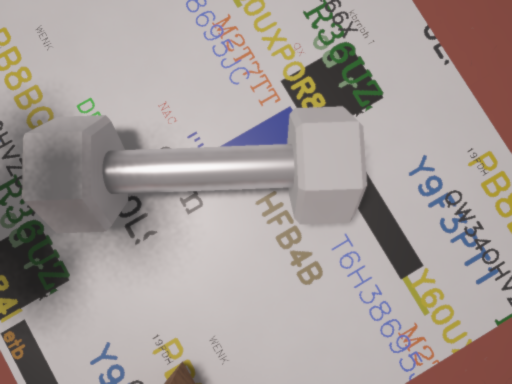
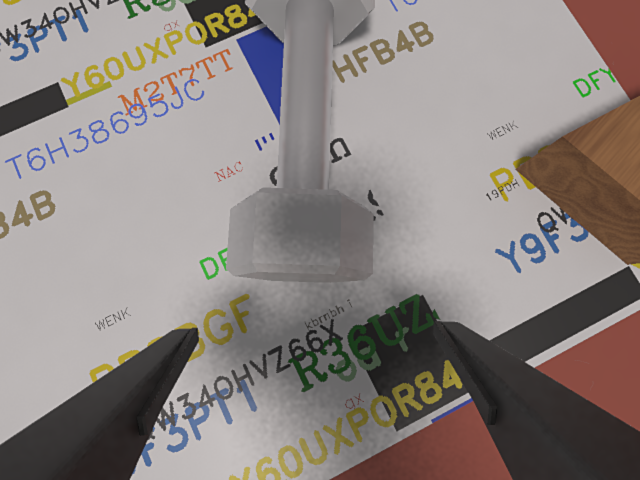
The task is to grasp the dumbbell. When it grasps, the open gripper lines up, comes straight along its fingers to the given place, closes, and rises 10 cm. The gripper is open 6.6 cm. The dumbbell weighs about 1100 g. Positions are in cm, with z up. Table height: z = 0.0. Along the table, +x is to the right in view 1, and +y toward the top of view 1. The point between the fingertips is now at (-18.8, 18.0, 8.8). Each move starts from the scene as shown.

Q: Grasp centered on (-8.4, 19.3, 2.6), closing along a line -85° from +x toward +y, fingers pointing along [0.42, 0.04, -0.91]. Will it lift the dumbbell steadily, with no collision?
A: Yes

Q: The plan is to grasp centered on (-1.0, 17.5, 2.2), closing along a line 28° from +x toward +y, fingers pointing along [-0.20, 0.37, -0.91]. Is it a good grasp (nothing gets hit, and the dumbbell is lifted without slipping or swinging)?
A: No

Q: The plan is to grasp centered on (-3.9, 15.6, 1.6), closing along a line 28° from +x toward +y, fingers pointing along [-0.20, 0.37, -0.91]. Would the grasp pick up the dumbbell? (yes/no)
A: no

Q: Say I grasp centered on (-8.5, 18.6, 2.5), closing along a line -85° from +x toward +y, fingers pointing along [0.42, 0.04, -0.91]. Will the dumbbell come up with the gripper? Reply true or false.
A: true

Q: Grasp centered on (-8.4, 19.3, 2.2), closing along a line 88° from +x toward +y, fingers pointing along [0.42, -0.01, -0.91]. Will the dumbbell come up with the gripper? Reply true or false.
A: true
